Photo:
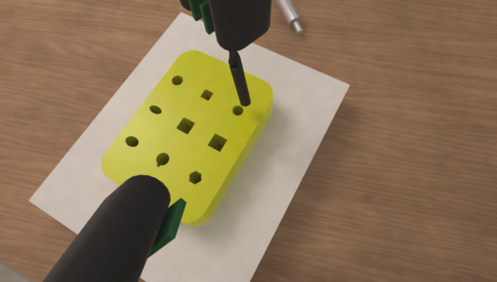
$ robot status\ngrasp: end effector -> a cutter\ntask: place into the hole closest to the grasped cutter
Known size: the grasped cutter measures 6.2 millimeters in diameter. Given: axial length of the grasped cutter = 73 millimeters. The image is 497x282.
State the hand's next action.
Swing the cutter's upper end 5° right and 6° to the near side, pivoting on its lower end. Shift the cutter 5.1 mm left and 0.7 mm to the far side. Then guide it straight in.
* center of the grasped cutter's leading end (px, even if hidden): (245, 102)
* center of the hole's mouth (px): (238, 110)
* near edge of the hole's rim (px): (238, 115)
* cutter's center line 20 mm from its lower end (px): (239, 80)
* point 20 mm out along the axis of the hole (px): (235, 93)
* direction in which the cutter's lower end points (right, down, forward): [0.14, 0.44, 0.89]
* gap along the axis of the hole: 9.4 mm
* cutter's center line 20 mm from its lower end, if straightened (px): (243, 83)
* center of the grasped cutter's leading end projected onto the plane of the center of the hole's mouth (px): (246, 110)
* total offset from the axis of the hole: 5.2 mm
